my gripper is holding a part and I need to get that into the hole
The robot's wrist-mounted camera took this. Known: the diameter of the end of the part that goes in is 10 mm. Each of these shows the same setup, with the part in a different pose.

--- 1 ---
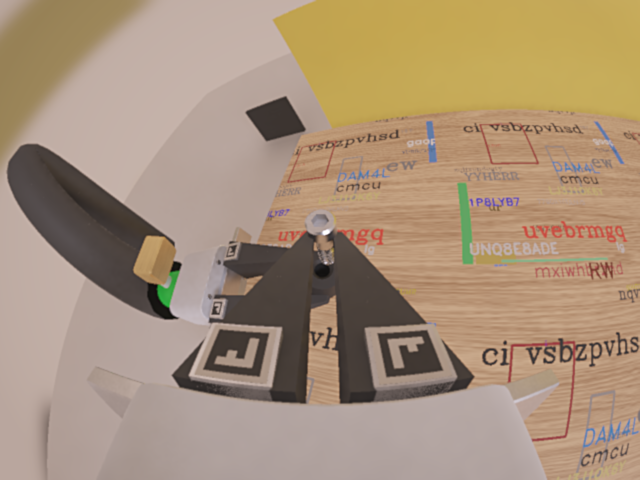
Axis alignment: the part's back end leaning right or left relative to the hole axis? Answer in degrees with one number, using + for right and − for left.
-7

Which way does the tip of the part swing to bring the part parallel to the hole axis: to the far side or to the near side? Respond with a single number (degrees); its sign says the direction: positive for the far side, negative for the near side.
2

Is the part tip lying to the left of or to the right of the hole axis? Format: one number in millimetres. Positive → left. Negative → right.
-3.5

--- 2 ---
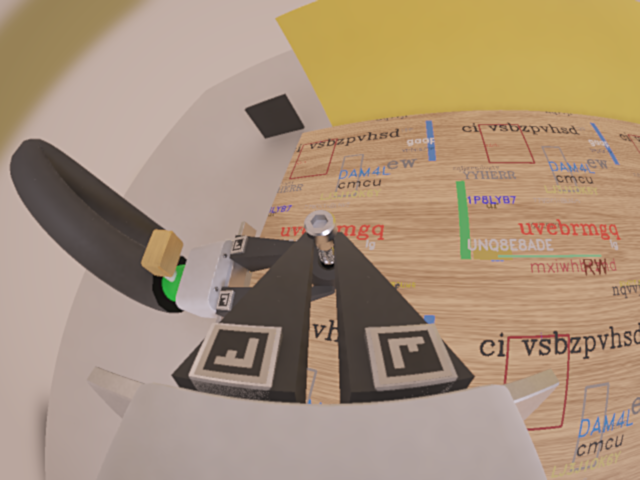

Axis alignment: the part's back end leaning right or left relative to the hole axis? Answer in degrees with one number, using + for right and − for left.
-9

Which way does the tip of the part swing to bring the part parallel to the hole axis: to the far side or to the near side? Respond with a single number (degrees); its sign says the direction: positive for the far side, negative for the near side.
1

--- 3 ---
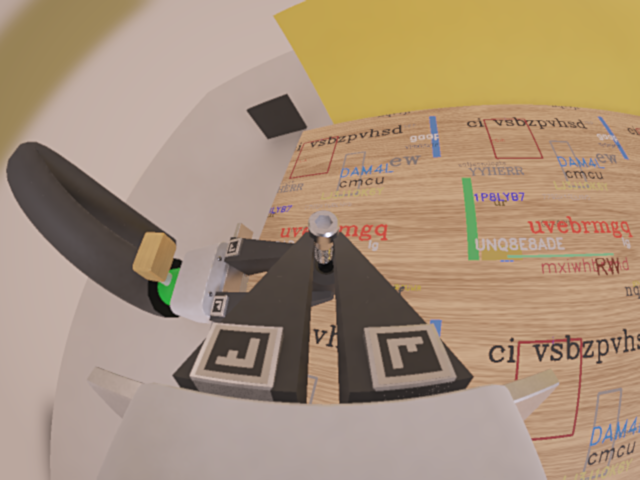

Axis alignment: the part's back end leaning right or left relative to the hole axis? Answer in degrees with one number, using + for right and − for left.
0

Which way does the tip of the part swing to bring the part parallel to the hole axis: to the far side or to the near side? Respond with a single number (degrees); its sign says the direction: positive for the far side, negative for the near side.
0

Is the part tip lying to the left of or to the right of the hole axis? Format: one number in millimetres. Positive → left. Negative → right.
1.6

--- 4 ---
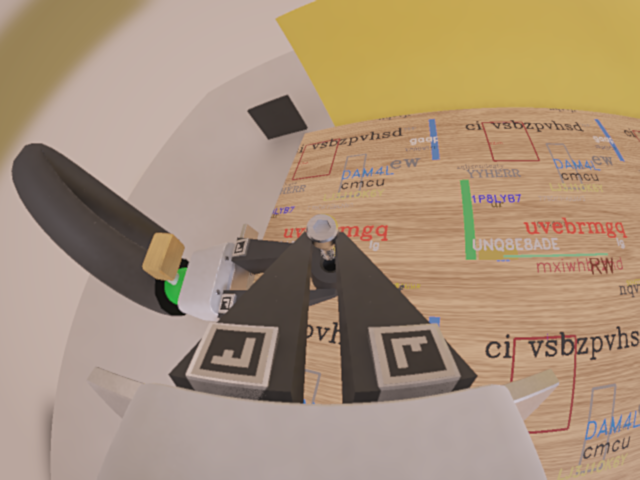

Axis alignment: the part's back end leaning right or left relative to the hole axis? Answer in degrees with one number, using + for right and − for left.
-6

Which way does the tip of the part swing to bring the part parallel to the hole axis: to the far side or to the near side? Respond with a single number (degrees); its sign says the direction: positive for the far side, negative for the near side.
-9

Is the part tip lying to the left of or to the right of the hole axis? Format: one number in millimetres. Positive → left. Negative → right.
1.2

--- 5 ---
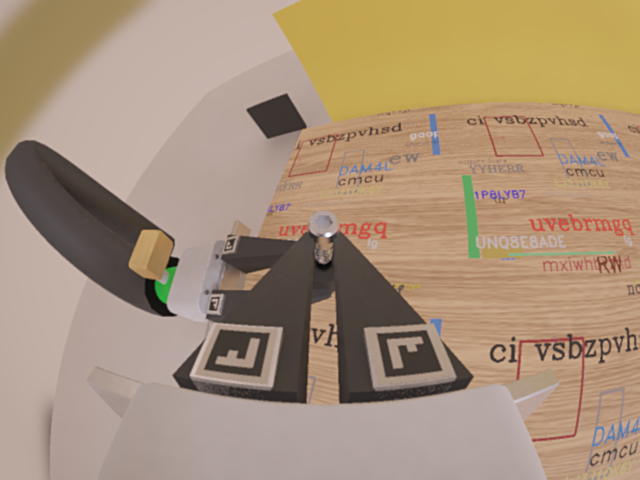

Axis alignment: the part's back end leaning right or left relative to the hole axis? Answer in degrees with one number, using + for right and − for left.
0

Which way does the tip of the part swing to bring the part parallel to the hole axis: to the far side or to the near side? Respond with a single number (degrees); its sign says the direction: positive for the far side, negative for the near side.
0

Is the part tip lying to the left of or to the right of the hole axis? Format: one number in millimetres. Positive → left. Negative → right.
0.0

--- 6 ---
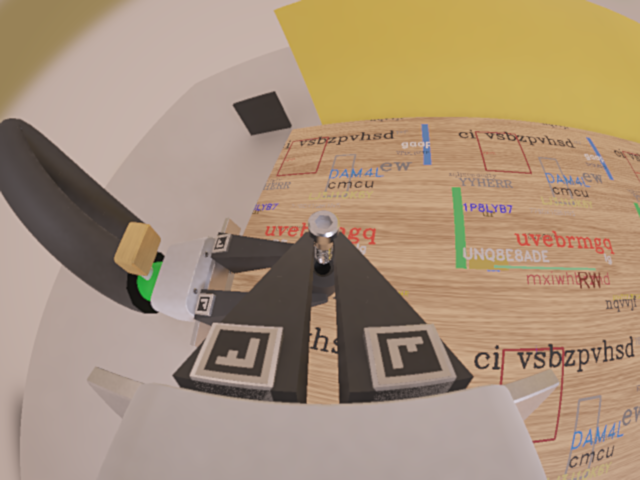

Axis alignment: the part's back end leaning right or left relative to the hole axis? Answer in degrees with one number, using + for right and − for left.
-6

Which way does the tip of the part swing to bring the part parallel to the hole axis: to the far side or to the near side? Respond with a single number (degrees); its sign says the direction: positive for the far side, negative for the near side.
-2

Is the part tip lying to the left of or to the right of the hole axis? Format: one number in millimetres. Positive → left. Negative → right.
0.9
